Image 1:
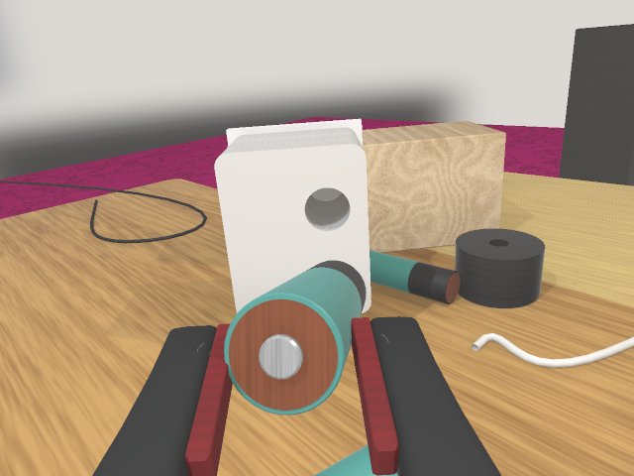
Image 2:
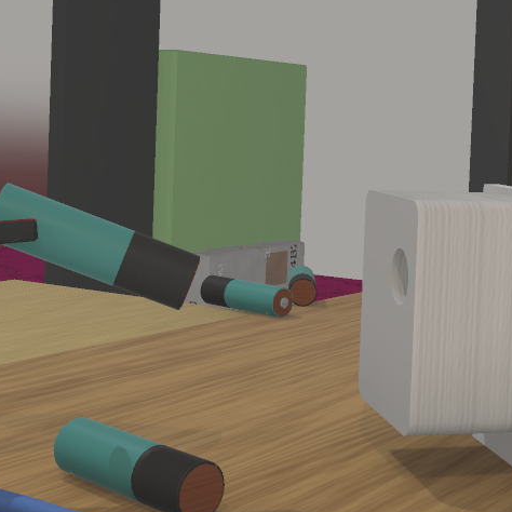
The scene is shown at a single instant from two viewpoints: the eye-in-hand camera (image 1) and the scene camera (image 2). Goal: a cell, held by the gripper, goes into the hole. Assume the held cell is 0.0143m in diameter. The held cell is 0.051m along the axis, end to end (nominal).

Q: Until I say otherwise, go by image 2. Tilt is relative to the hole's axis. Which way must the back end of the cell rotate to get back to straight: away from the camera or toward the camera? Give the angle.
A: Toward the camera, 5°

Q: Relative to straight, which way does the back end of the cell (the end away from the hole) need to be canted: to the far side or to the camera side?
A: Camera side

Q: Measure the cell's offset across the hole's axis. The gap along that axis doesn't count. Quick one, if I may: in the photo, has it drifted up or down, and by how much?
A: Down, 2 mm

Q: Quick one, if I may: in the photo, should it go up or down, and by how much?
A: Up, 2 mm

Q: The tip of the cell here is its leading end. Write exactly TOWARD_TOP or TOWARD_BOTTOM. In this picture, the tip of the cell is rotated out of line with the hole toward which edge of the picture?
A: TOWARD_BOTTOM

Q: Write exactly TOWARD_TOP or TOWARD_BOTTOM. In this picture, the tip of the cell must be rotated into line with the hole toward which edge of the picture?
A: TOWARD_TOP
